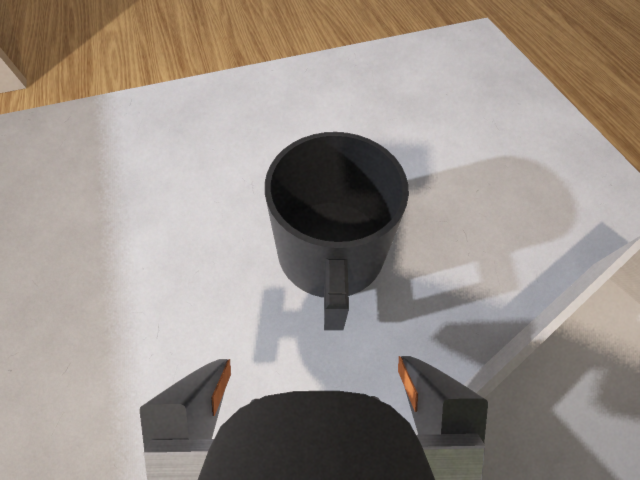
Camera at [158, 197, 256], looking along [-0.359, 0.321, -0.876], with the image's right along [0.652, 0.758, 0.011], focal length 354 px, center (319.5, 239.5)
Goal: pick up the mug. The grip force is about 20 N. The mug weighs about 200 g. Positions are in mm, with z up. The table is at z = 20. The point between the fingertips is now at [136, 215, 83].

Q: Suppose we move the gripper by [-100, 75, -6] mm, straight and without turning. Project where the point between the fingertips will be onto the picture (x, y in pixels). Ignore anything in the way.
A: [303, 166]

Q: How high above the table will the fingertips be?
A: 57 mm

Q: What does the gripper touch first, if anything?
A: The mug

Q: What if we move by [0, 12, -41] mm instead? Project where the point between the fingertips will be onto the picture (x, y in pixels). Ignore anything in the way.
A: [330, 363]

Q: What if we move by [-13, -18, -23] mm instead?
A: [272, 377]

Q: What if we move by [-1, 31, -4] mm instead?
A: [360, 321]

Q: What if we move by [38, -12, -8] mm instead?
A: [349, 456]

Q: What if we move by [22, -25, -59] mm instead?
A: [306, 443]

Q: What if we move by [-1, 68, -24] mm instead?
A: [401, 292]

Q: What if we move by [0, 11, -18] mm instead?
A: [330, 356]

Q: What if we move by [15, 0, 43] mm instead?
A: [343, 378]
